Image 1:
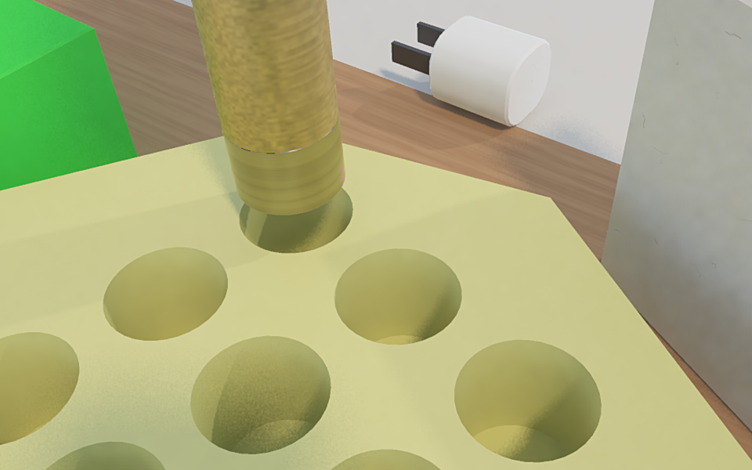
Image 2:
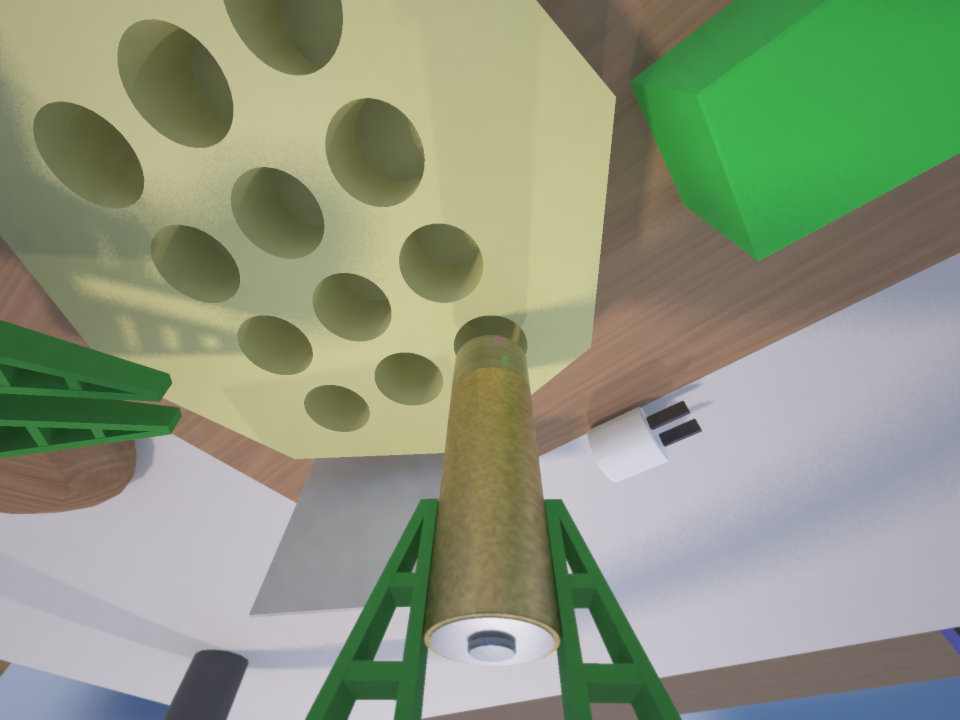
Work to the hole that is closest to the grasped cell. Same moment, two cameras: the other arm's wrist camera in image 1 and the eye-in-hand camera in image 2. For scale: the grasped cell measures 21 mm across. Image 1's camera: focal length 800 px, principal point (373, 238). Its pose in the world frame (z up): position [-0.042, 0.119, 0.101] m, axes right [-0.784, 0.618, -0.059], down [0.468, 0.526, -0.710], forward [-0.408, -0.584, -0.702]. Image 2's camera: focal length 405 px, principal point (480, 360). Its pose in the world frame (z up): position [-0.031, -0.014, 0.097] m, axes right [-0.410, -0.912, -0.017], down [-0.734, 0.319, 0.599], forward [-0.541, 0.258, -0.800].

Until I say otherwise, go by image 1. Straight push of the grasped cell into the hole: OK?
Yes. It's lined up and straight, so push it straight in.
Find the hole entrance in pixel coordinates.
(296, 212)
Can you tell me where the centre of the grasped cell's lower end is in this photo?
(290, 179)
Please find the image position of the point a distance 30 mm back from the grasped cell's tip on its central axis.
(266, 40)
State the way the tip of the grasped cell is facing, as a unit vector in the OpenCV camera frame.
[0.06, 0.71, 0.70]
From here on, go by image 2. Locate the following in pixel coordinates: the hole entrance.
(490, 347)
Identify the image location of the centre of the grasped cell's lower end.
(490, 364)
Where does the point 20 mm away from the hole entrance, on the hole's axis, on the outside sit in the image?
(490, 390)
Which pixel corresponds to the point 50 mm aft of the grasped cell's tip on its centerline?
(491, 523)
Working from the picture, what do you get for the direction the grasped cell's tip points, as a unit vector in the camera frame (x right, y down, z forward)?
[0.02, -0.60, 0.80]
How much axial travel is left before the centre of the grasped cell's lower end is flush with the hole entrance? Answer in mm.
9 mm
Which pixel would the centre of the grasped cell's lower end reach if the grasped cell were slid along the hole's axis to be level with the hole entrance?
(490, 347)
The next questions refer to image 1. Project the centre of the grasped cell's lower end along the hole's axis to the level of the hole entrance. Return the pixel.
(296, 212)
